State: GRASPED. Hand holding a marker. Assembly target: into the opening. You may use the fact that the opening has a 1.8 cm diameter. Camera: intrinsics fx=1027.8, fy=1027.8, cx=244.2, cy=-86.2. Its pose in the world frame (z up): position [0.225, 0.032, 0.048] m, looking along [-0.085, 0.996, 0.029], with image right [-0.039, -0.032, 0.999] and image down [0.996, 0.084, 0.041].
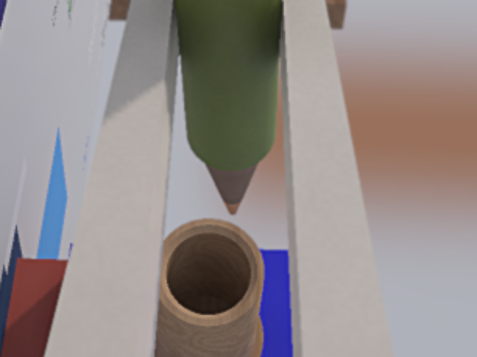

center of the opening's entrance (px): (208, 270)
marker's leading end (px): (232, 211)
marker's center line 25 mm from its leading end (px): (231, 147)
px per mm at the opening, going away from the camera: 4.6
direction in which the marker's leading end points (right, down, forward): [0.00, 0.67, 0.74]
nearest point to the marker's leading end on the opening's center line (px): (211, 215)
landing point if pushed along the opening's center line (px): (228, 266)

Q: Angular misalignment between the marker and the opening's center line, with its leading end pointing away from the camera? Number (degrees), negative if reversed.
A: 1

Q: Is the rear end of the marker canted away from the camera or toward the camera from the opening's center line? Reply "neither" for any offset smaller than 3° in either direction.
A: neither

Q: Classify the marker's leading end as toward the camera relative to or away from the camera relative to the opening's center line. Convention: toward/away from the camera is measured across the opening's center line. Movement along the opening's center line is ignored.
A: away

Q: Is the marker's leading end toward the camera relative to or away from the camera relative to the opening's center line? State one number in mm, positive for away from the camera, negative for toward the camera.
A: 1.2

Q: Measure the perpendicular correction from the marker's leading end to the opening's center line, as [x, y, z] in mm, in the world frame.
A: [0.8, -0.6, -4.1]

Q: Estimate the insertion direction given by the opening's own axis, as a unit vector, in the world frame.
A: [0.62, 0.78, 0.00]

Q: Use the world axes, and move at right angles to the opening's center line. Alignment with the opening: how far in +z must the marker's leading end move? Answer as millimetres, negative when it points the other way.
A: -4.1

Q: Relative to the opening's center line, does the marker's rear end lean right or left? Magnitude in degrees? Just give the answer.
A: left, 3°
